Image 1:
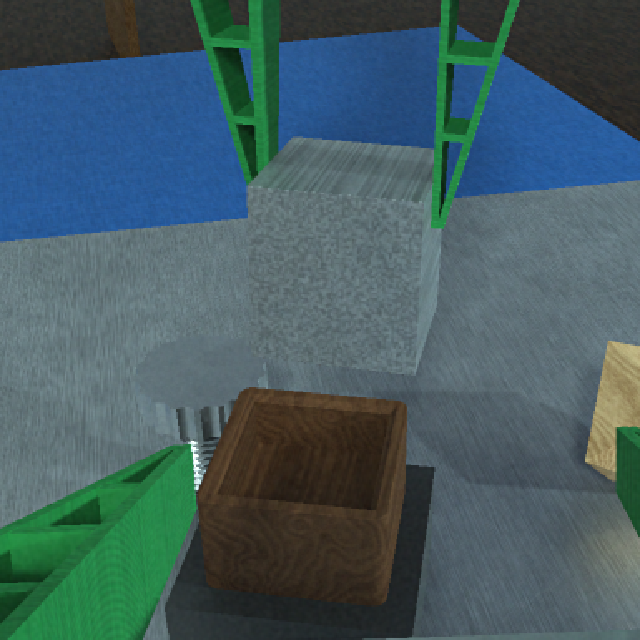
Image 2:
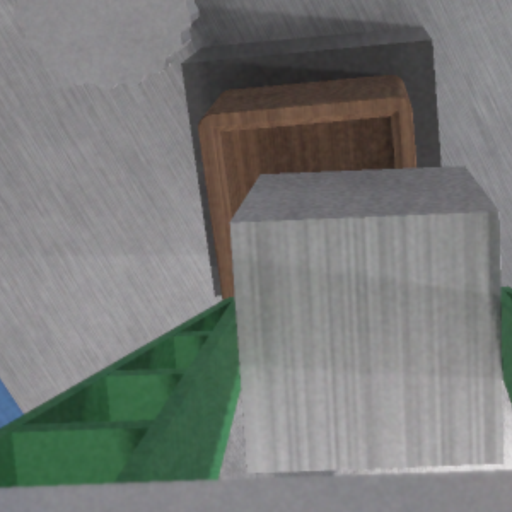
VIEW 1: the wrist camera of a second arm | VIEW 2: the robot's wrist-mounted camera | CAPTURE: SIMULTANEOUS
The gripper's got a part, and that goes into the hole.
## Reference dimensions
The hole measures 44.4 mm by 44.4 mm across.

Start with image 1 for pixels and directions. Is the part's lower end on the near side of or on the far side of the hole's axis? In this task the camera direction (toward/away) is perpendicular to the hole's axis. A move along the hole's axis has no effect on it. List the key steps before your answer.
Image 1: leading end at (349, 328), hole at (308, 447)
Image 2: leading end at (366, 269), hole at (314, 207)
Let g be the gap along the axis, d the offset away from image 1's camera, and s the offset to the right in image 1
s ≈ 12.7 mm
In image 1 it looks 32.1 mm out along the axis: 0.77 g + 0.64 d - 0.02 s = 32.1
In image 2 it looks 11.5 mm out along the axis: 0.3 g - 0.87 d - 0.4 s = 11.5
Solving: g = 45.0 mm, d = -3.6 mm
=> Near side
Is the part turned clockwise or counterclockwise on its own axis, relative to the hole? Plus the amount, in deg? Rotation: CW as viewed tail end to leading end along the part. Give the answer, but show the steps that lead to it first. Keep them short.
Across its leading end, its midline runs from (274, 320) to (426, 337)
Matched to the hole, that would run from (273, 321) to (427, 335)
So it's rolled about 3° clockwise
=> Clockwise, 3°
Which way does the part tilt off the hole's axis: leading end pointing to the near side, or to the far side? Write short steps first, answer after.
If it were straight, the part would be seen about 57° from end-on
It's seen about 63° from end-on
Its tail end leans 63 - 57 = 6° to the far side, so its leading end points to the near side
=> Near side
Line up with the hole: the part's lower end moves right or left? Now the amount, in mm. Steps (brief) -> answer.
Leading end at (349, 328), hole at (308, 447)
Gap along the axis ≈ 44.9 mm
Pushed straight in, it lands at (350, 453)
Its miss has a component of 42.1 px right
Scale that way ≈ 3.31 px/mm
Offset = 42.1 / 3.31 = 12.7 mm
=> Left, 12.7 mm
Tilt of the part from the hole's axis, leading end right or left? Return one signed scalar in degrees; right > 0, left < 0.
-1
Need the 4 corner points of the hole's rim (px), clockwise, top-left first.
(254, 397), (390, 409), (370, 505), (216, 489)
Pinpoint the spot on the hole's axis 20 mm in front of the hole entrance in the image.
(306, 394)
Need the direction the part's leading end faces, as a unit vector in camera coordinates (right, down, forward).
[-0.03, 0.90, 0.44]
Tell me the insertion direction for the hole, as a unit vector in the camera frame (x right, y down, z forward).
[-0.01, 0.85, 0.52]
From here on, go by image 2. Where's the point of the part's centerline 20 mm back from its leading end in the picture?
(367, 296)
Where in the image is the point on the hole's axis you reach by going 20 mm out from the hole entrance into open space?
(310, 232)
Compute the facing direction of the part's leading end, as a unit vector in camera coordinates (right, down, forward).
[0.01, -0.16, 0.99]
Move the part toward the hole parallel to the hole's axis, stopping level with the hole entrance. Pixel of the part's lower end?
(364, 207)
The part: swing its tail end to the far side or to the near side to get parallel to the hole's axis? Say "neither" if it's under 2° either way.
Far side
